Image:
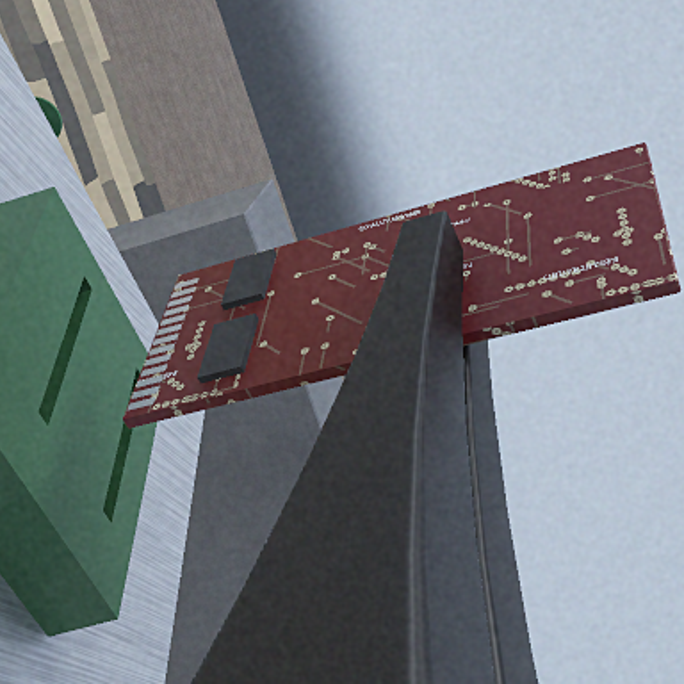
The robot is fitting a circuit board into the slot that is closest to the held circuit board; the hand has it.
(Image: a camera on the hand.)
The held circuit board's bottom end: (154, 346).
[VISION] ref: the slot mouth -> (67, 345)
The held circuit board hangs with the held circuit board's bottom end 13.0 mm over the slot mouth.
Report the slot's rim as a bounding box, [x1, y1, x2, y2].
[38, 275, 92, 426]
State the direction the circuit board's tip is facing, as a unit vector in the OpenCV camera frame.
[-0.93, 0.26, 0.27]
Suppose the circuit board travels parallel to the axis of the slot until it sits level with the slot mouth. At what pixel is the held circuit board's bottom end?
(63, 372)
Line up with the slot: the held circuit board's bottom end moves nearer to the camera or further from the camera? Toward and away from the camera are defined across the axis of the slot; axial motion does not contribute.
further
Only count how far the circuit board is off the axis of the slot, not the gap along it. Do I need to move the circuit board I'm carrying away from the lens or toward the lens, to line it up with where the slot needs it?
I need to move it away from the lens.
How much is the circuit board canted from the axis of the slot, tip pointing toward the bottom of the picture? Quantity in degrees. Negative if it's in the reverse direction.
-1
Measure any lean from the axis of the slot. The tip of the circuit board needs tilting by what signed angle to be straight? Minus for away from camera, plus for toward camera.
+8°
